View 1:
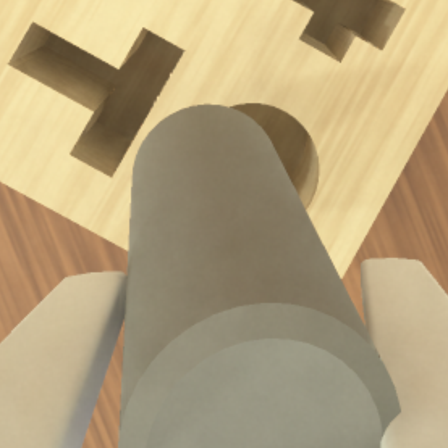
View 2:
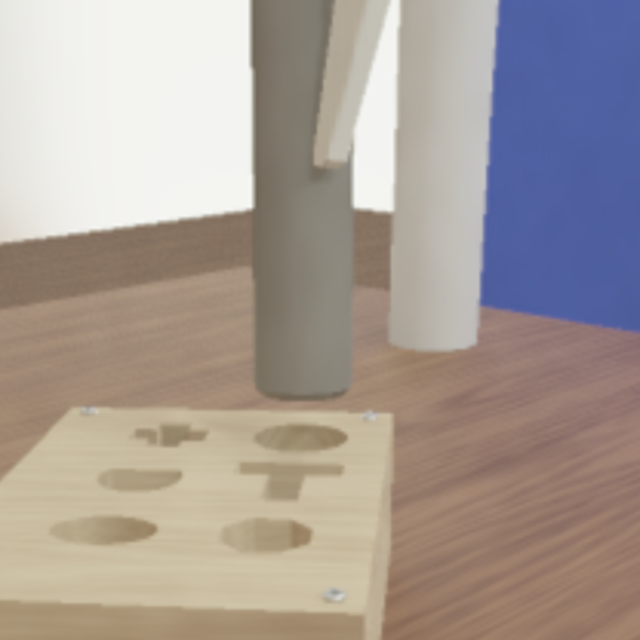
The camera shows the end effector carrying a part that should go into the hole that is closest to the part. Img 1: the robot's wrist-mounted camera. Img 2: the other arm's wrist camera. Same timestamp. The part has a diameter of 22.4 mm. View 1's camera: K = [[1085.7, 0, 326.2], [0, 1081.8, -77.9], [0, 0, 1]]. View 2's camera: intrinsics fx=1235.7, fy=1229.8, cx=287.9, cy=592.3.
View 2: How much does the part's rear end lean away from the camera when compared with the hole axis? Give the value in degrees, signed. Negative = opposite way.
5
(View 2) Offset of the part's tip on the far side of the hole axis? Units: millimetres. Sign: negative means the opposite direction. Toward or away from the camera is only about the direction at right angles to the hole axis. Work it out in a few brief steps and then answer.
Tip at (303, 394), hole at (300, 437)
Gap along the axis ≈ 12.8 mm
Pushed straight in, it lands at (303, 447)
Its miss has a component of 9.7 px nearer to the camera
Scale that way ≈ 1.27 px/mm
Offset = 9.7 / 1.27 = 7.6 mm
=> -7.6
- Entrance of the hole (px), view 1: (251, 170)
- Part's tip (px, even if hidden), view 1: (205, 173)
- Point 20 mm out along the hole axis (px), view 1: (253, 198)
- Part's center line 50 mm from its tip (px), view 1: (230, 288)
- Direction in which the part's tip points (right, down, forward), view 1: [-0.16, -0.02, 0.99]
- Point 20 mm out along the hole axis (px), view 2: (299, 355)
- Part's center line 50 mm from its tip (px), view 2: (302, 166)
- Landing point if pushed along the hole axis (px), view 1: (207, 157)
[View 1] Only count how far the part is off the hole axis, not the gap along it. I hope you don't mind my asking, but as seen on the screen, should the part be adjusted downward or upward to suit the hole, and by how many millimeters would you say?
Downward, 2.4 mm
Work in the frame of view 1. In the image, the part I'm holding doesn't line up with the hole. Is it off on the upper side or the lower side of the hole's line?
upper
